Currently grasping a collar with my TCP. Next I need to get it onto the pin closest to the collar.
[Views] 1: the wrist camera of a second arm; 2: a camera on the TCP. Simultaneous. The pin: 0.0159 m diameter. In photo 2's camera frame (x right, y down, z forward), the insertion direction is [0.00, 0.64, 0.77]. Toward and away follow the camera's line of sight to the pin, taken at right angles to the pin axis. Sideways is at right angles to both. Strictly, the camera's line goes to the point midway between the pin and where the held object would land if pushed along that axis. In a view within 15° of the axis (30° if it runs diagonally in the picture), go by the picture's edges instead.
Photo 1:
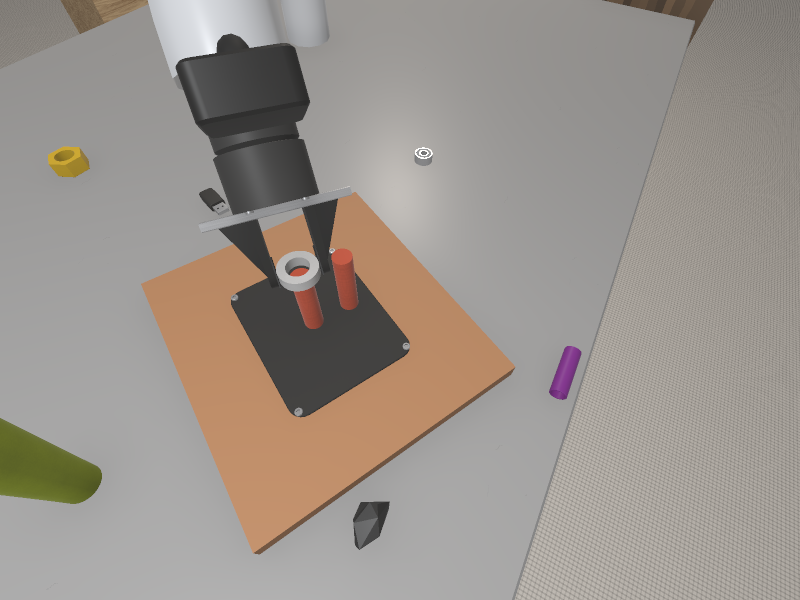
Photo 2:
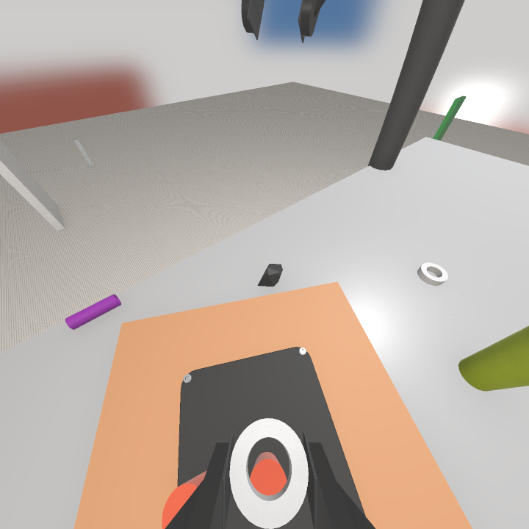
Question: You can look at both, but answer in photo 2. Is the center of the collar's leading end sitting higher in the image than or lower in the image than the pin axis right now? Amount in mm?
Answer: 7 mm higher

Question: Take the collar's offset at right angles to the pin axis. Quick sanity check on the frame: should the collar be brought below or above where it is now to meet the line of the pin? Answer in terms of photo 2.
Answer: Below
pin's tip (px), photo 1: (300, 276)
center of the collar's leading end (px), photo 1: (300, 274)
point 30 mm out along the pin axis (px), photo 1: (291, 248)
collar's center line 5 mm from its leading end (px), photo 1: (298, 270)
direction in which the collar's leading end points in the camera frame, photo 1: [-0.03, 0.56, 0.83]
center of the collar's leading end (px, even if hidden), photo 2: (268, 464)
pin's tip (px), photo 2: (268, 485)
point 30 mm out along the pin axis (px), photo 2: (269, 502)
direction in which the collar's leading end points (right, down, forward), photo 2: [0.00, 0.64, 0.77]
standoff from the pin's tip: 11 mm
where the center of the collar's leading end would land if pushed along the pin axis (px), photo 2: (268, 462)
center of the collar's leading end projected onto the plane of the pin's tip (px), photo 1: (302, 284)
